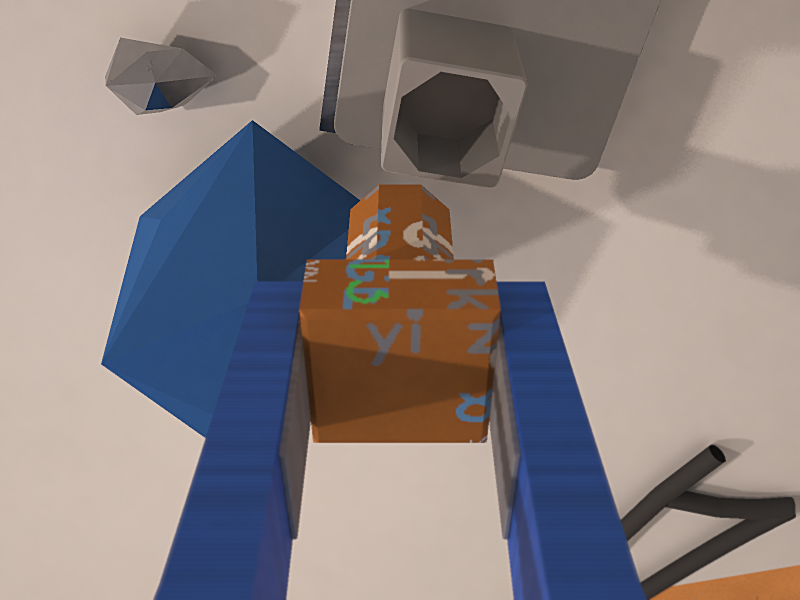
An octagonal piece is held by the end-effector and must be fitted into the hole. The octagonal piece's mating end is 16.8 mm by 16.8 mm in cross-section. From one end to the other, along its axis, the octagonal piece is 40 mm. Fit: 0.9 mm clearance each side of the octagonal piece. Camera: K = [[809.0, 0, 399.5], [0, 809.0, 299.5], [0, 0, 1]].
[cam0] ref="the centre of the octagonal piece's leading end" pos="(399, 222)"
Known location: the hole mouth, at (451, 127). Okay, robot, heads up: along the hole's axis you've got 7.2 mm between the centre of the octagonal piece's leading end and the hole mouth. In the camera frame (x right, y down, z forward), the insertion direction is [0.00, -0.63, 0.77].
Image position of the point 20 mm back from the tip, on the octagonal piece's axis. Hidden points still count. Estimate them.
(399, 294)
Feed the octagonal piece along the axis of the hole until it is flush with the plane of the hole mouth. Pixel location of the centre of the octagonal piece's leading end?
(399, 200)
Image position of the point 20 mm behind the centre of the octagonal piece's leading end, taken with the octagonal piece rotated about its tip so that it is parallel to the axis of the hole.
(399, 294)
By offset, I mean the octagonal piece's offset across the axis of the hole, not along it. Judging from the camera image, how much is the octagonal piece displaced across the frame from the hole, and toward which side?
9.6 mm toward the left
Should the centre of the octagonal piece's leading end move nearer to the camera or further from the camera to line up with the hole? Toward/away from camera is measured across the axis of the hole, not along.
Nearer
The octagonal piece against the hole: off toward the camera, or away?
away
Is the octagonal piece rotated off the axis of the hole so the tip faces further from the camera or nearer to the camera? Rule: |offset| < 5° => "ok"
ok
